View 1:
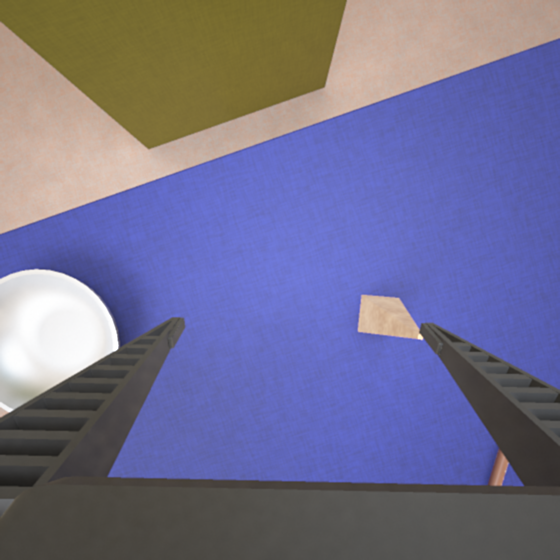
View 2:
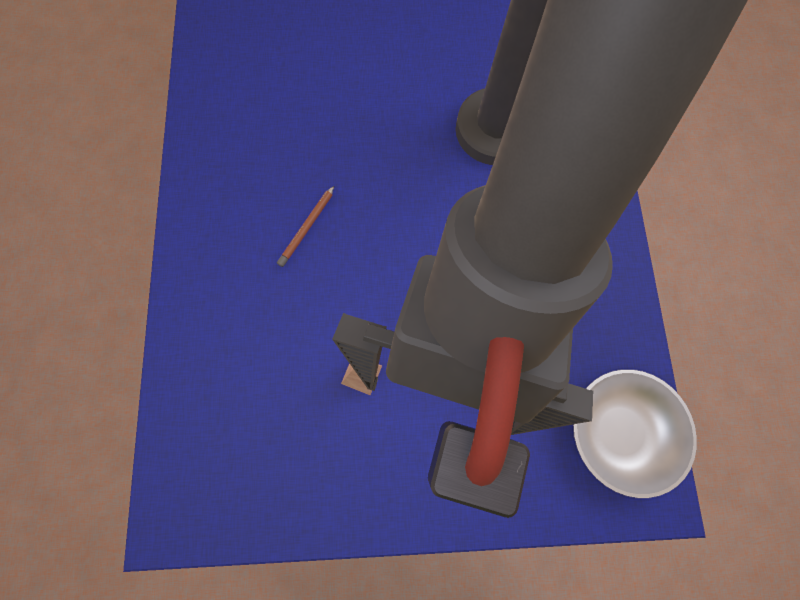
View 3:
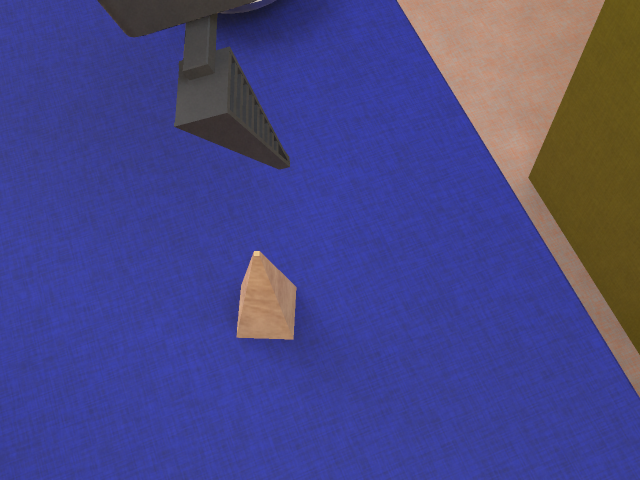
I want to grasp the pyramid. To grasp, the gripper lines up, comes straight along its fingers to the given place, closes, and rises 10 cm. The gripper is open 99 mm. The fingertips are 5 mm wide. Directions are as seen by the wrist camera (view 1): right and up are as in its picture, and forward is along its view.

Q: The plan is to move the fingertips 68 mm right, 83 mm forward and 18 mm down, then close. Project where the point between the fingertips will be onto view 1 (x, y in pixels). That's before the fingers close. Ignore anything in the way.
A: [388, 331]

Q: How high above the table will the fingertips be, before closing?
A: 32 mm

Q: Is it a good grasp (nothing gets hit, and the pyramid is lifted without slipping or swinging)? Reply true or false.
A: true

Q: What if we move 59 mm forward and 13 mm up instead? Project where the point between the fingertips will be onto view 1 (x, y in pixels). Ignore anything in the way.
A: [295, 289]

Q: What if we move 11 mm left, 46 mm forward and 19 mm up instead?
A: [276, 280]
